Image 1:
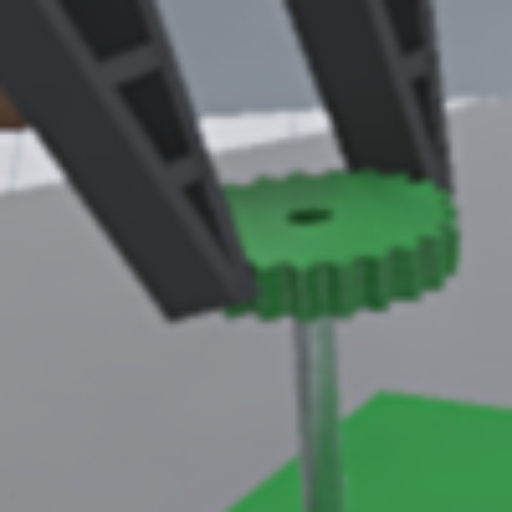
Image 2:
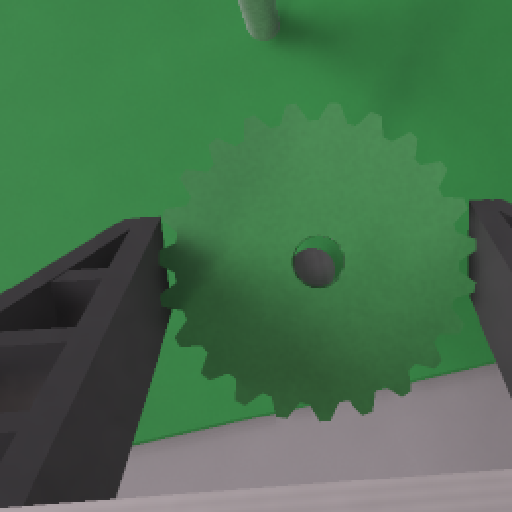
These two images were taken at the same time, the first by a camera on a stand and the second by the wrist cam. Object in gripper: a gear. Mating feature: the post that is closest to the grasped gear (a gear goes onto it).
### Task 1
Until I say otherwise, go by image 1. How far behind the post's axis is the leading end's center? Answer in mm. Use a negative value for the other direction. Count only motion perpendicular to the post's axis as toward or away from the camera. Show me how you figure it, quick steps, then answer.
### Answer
Leading end at (312, 270), post at (309, 268)
Gap along the axis ≈ 0.2 mm
Pushed straight on, it lands at (312, 271)
Its miss has a component of 3.8 px toward the viewer
Scale that way ≈ 2.42 px/mm
Offset = 3.8 / 2.42 = 1.6 mm
Answer: -1.6

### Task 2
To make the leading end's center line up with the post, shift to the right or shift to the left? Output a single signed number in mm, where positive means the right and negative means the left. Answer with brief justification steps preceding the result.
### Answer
Leading end at (312, 270), post at (309, 268)
Gap along the axis ≈ 0.2 mm
Pushed straight on, it lands at (312, 271)
Its miss has a component of 2.8 px to the right
Scale that way ≈ 7.09 px/mm
Offset = 2.8 / 7.09 = 0.4 mm
Answer: -0.4
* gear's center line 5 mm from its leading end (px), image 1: (310, 237)
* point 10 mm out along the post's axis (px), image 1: (305, 200)
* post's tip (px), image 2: (312, 270)
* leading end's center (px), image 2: (318, 260)
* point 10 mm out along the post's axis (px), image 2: (311, 272)
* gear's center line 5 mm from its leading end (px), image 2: (318, 261)
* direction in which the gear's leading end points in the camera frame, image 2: [-0.08, 0.01, 1.00]
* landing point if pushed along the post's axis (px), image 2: (318, 260)
